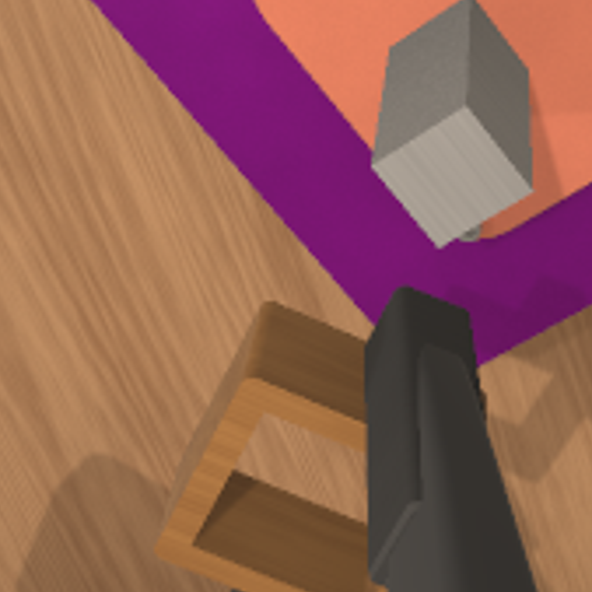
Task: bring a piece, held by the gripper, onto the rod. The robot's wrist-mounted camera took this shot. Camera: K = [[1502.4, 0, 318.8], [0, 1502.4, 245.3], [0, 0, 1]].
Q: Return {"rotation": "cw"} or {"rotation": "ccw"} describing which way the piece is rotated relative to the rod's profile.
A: {"rotation": "ccw"}
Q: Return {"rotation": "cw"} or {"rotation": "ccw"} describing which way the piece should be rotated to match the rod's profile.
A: {"rotation": "cw"}
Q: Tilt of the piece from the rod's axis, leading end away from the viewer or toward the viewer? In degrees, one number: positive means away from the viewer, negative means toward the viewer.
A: 0.0
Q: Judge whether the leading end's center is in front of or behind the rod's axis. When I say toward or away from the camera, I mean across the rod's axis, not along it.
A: in front
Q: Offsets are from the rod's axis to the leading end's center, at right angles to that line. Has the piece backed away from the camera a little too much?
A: No
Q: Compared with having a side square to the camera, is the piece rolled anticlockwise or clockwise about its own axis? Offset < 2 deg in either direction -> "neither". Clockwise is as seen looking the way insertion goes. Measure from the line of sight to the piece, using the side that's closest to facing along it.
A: clockwise
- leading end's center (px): x=328, y=432
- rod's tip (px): x=452, y=179
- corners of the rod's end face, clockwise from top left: x=370, y=166, x=466, y=105, x=533, y=191, x=438, y=248
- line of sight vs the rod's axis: 28.3 deg
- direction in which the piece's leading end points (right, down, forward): [0.10, -0.51, 0.85]
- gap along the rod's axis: 70.8 mm
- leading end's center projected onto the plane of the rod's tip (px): x=371, y=155
